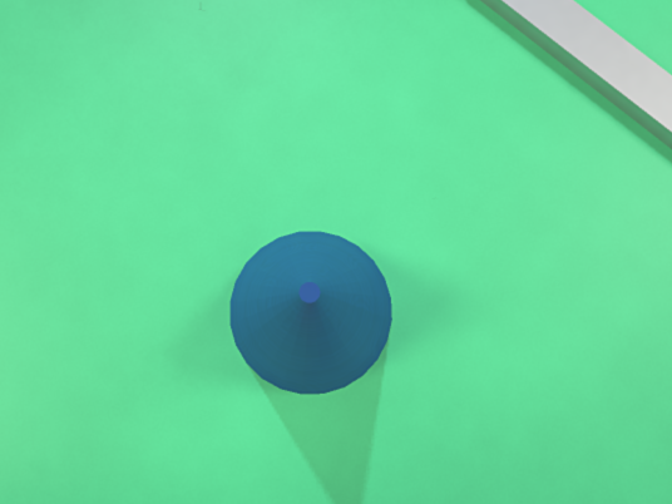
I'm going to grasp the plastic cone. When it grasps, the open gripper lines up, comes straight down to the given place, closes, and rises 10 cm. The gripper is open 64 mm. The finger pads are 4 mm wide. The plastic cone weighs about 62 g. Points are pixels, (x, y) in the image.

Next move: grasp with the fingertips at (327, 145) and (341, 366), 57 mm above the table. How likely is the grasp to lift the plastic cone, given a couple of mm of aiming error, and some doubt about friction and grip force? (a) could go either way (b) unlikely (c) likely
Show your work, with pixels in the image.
Way in: clear.
The fingers overlap it by 6 mm from their tips.
They only catch its edge, so the first finger pushes it aside.
Answer: b
